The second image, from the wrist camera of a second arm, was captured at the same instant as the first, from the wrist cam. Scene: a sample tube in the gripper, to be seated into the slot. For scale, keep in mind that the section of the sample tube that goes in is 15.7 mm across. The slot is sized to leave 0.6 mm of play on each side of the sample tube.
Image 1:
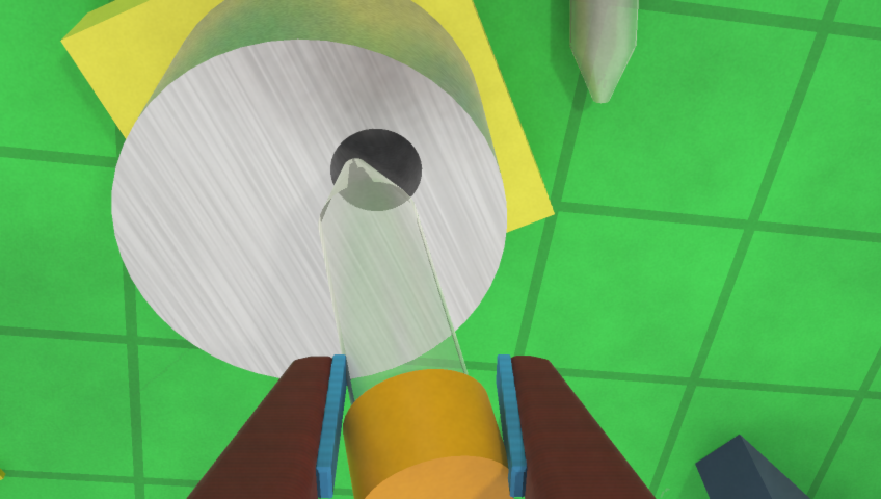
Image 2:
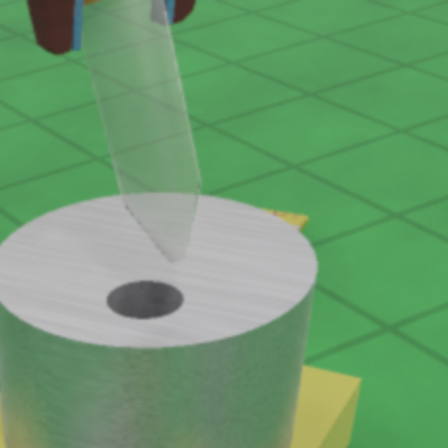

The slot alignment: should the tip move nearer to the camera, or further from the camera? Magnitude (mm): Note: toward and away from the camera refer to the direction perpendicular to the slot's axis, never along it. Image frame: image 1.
further, 6 mm

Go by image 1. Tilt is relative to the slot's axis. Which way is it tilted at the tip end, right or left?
left

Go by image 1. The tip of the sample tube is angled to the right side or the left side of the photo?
It is angled to the left side.

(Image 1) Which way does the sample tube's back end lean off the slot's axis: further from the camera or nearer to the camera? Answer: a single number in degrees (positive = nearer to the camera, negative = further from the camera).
-10.7

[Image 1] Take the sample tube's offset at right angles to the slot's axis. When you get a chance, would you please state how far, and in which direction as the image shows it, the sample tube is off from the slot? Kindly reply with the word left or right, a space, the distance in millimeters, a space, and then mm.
left 4 mm

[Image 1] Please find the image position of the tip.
x=354, y=167

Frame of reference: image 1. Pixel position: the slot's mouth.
x=376, y=171

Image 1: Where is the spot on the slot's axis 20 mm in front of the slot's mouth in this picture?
x=375, y=225

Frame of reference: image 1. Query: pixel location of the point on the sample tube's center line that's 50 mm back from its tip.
x=412, y=400

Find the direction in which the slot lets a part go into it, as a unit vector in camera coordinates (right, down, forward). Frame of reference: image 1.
[-0.06, -0.52, 0.85]

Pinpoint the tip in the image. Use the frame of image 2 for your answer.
x=177, y=257

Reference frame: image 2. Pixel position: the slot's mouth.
x=144, y=299

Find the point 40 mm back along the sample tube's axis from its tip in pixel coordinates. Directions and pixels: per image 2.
x=131, y=59

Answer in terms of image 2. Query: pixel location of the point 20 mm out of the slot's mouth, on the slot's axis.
x=146, y=210

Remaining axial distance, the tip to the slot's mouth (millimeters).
11 mm

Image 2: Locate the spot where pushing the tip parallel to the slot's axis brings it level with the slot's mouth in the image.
x=175, y=303

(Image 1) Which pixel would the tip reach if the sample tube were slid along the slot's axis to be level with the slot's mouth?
x=356, y=142

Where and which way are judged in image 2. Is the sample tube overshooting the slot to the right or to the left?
right

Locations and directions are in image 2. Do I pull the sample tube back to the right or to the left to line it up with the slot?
left
